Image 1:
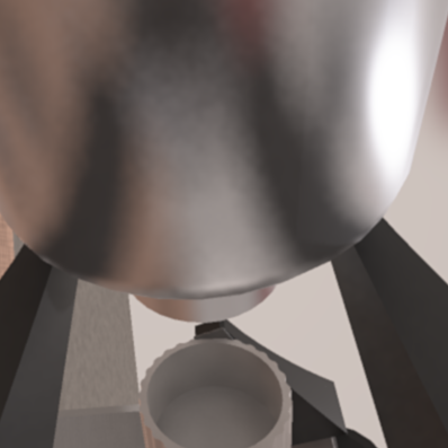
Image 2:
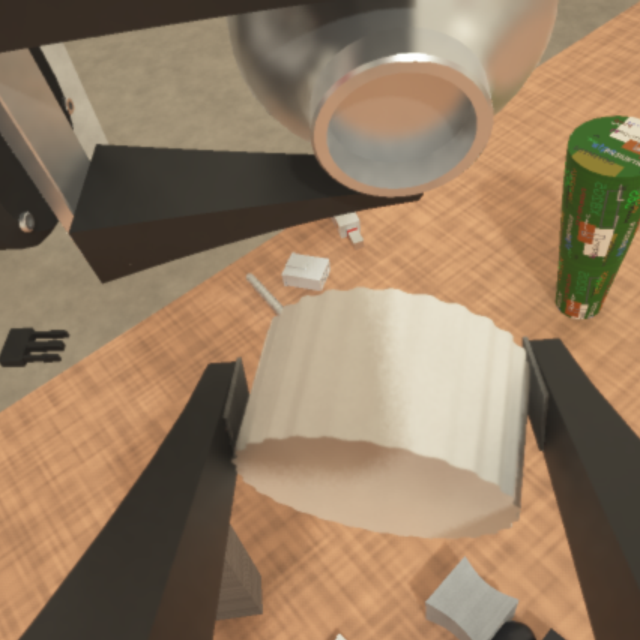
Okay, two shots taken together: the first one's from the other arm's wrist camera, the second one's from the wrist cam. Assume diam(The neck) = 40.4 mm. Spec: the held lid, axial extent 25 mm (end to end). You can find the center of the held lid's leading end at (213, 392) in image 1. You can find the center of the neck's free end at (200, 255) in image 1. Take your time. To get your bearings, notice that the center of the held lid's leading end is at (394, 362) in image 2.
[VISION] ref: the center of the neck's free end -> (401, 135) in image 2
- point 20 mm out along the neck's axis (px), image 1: (205, 304)
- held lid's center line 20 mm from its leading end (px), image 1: (216, 434)
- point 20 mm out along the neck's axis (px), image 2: (408, 203)
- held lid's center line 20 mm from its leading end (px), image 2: (376, 466)
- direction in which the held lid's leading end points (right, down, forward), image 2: [0.21, -0.86, 0.46]
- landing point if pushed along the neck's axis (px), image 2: (377, 138)
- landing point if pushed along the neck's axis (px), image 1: (201, 271)
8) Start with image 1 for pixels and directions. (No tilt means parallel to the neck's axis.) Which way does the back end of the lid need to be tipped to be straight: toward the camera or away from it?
The back end needs to be tipped away from the camera.
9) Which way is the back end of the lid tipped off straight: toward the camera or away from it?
The back end is tipped toward the camera.
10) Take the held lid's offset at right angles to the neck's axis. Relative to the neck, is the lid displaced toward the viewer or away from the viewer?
Toward the viewer
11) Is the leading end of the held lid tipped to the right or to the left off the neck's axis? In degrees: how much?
right, 1.0 degrees
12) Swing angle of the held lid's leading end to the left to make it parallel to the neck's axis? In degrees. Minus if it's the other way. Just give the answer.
+1.0
